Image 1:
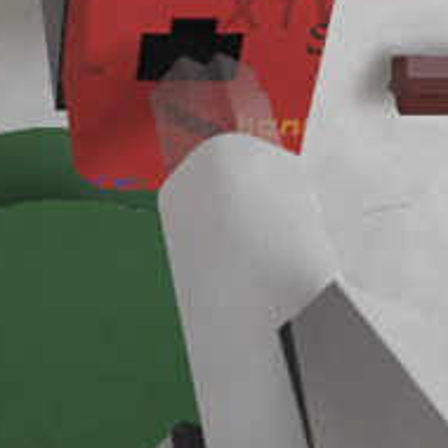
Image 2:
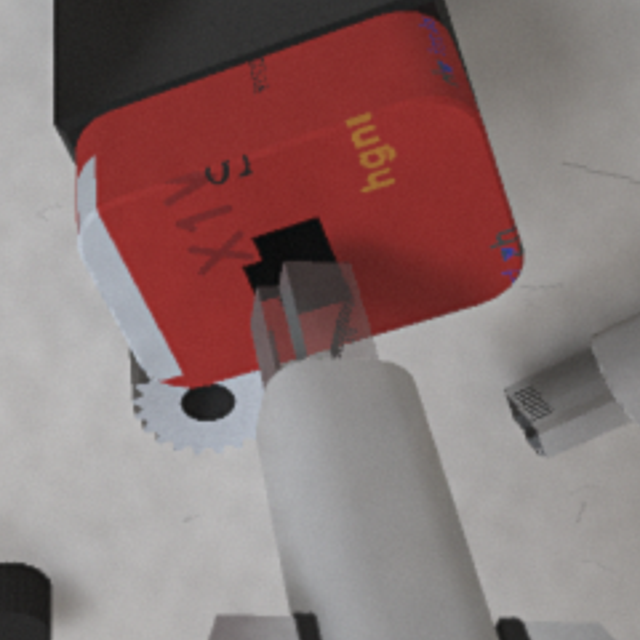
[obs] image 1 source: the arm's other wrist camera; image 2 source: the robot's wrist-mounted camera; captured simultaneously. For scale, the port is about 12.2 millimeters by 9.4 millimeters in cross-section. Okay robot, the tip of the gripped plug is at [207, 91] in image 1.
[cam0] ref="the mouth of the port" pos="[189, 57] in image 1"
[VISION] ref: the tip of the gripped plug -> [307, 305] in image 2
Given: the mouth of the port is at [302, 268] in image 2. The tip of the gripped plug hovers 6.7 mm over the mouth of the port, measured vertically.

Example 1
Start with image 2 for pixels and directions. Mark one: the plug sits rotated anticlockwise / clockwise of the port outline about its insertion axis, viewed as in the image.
clockwise
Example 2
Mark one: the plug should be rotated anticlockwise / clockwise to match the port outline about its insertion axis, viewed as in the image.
anticlockwise
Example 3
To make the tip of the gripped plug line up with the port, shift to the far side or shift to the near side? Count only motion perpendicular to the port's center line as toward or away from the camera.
far side
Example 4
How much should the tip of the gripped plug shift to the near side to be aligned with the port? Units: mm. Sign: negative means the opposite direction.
-0.9
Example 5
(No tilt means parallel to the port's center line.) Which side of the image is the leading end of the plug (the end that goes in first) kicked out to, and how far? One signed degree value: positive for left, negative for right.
2.5°
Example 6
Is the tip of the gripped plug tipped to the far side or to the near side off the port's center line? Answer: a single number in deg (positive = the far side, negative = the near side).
0.7
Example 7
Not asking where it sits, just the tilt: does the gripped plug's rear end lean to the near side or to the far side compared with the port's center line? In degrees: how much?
near side, 0.7 deg
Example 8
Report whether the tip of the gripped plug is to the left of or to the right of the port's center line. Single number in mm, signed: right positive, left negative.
-0.3
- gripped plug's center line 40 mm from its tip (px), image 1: [281, 376]
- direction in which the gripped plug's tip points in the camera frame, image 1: [-0.01, -0.61, 0.79]
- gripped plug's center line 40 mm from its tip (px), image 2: [390, 626]
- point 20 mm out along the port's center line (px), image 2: [328, 404]
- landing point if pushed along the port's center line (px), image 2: [299, 262]
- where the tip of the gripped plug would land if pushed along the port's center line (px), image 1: [197, 56]
